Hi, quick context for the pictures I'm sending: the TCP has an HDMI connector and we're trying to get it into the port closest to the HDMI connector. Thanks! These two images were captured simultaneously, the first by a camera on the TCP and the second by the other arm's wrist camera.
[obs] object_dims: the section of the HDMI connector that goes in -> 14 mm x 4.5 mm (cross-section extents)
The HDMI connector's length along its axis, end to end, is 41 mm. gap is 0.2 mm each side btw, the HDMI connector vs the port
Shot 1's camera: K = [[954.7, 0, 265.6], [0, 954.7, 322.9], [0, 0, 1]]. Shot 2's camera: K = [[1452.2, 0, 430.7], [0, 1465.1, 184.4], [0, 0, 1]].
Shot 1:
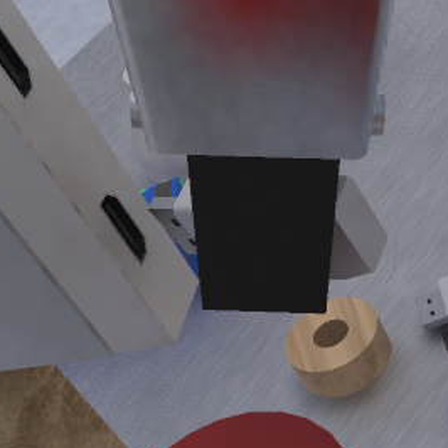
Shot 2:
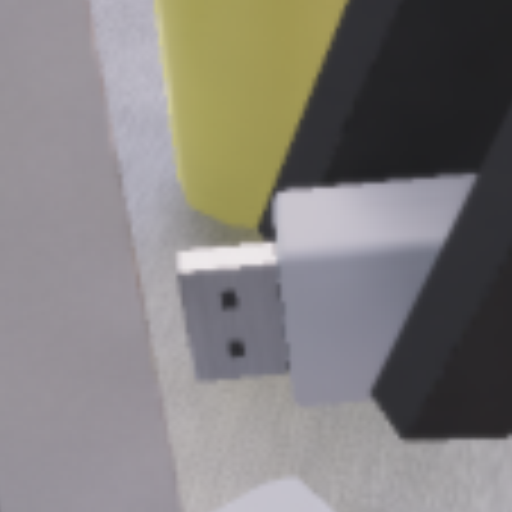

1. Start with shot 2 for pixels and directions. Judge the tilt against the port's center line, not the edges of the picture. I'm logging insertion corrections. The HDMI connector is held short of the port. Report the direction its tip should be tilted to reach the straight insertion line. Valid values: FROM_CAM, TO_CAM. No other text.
TO_CAM

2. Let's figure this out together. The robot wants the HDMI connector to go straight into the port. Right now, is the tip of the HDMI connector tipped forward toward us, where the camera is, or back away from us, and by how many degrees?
Back away from us, 11.3 degrees.

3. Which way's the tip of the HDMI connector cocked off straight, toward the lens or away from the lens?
Away

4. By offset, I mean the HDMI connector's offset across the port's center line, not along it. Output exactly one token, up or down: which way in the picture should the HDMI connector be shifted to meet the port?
up

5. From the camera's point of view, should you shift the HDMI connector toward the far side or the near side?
The near side

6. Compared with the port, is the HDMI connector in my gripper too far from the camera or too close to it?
It's too far from the camera.

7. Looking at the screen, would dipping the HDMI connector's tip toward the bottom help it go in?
Yes

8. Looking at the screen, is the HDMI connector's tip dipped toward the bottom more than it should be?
No
